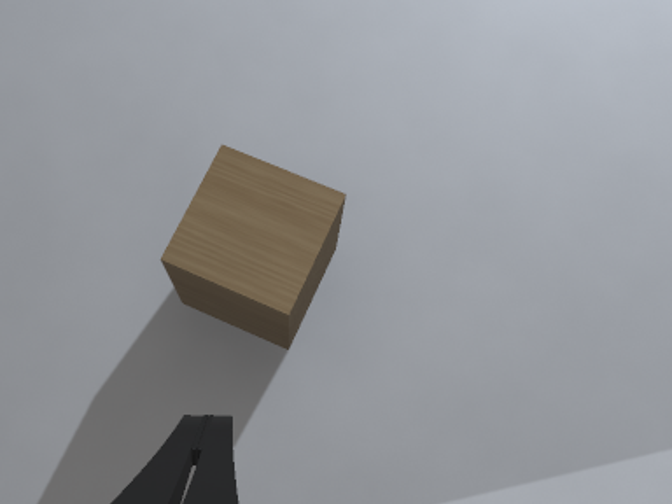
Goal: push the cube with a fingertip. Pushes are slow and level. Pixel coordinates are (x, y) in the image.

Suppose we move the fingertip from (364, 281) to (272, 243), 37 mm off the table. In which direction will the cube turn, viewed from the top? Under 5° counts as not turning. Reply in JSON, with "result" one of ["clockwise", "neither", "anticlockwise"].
{"result": "neither"}
